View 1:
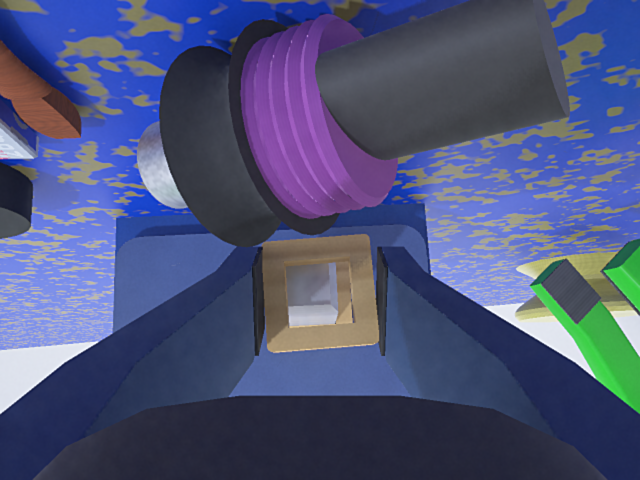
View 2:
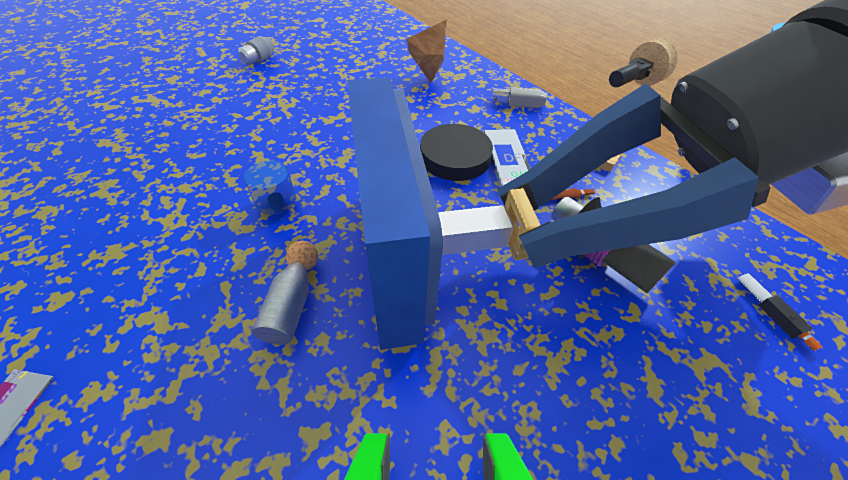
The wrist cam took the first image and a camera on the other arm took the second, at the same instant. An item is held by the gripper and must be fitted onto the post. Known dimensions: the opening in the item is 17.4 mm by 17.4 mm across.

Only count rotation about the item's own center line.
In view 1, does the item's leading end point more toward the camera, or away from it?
Away
